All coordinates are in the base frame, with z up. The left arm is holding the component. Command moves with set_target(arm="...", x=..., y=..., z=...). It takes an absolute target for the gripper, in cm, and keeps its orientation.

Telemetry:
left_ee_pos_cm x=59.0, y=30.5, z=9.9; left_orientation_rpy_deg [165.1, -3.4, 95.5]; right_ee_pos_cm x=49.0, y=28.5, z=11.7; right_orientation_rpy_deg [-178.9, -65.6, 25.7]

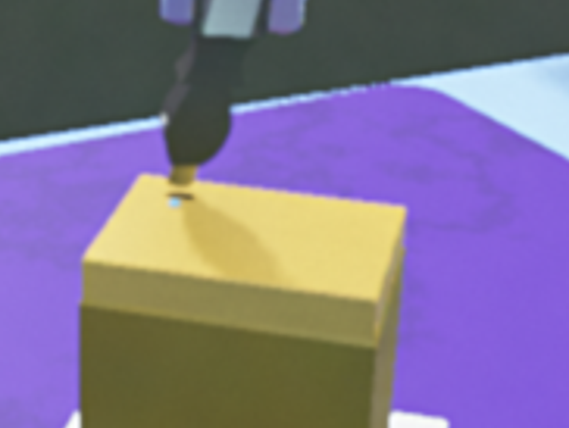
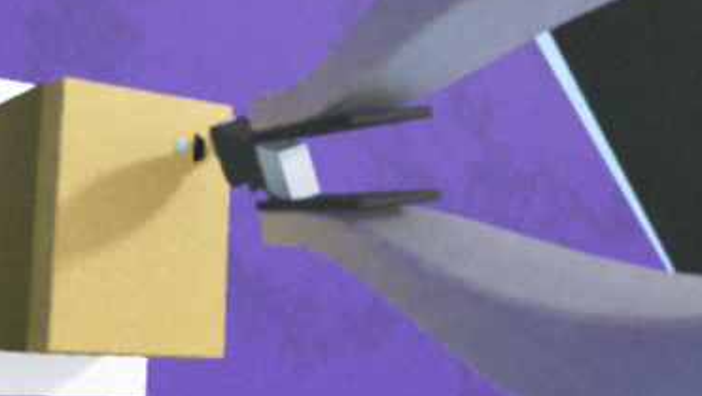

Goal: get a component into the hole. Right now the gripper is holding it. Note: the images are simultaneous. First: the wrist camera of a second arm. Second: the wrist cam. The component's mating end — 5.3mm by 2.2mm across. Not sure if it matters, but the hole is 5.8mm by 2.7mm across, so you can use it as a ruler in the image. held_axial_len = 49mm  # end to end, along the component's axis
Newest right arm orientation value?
[-178.9, -65.6, 25.7]
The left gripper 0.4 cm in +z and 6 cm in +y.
set_target(arm="left", x=59.0, y=36.5, z=10.3)
